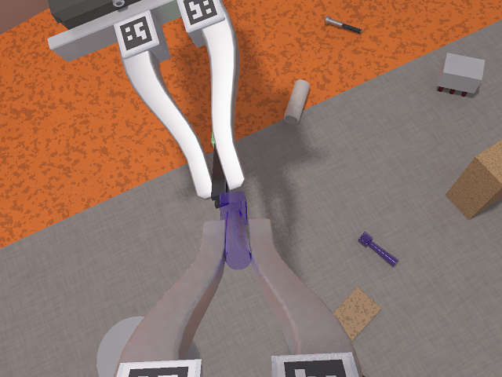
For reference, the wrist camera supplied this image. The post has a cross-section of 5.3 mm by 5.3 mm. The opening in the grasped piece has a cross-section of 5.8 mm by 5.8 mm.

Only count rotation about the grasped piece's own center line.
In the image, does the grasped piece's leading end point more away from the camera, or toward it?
away
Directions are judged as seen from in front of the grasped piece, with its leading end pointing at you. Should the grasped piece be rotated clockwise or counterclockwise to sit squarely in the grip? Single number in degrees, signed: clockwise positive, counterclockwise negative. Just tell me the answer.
0
